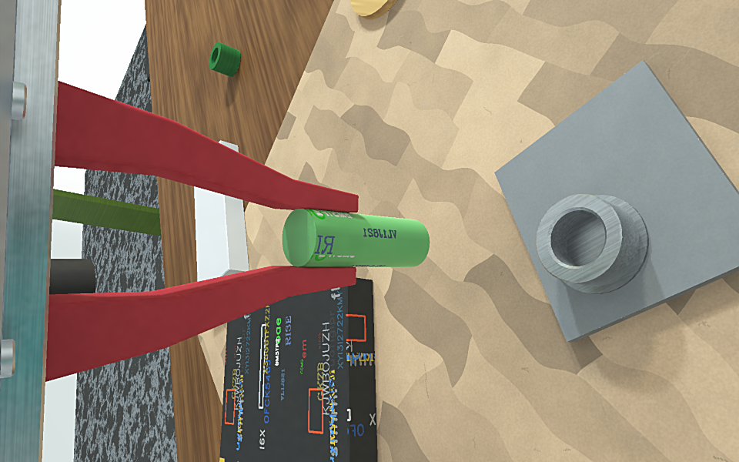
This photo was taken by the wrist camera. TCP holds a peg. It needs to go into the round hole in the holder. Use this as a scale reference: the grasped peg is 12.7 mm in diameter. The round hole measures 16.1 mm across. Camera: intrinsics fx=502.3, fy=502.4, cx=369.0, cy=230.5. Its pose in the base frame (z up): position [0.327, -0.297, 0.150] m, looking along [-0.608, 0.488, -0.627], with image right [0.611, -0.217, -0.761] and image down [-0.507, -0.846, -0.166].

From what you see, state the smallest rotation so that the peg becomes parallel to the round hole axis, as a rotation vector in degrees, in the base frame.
[-8, 0, 0]
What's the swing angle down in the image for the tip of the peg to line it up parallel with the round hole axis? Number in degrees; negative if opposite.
6
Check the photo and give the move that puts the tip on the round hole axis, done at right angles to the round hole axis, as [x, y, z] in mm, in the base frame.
[24.9, -5.4, 0.0]
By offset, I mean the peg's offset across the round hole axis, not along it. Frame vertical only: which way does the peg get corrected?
Toward the top
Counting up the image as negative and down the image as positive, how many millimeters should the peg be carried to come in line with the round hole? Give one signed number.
-12.6 mm
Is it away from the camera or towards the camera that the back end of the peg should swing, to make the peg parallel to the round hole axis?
away
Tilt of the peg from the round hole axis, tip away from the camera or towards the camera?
away
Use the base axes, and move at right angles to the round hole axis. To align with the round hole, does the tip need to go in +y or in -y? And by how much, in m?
-y, 0.0054 m
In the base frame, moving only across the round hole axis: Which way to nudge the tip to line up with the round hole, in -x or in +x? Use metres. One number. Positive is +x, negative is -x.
0.0249
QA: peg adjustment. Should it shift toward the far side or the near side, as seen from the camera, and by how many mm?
Near side, 22.1 mm
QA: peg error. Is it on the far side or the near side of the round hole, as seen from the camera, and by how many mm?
Far side, 22.1 mm
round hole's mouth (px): (575, 237)
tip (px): (411, 243)
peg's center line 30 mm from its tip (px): (322, 238)
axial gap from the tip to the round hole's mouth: 0.0399 m
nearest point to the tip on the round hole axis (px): (488, 210)
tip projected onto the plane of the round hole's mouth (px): (500, 262)
